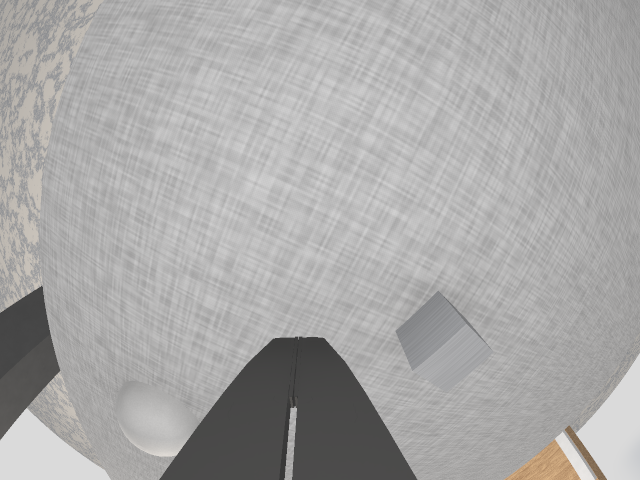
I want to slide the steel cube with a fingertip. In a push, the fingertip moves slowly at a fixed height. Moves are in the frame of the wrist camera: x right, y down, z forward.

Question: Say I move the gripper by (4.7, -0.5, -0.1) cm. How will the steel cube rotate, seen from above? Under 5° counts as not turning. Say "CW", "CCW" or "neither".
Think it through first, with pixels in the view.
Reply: The push goes from (299, 342) to (438, 322).
In the view, it goes mostly right.
The center of mass is at (443, 342).
The push's line passes above the center of mass.
Pushing right, above the center of mass, turns it clockwise.
Answer: CW
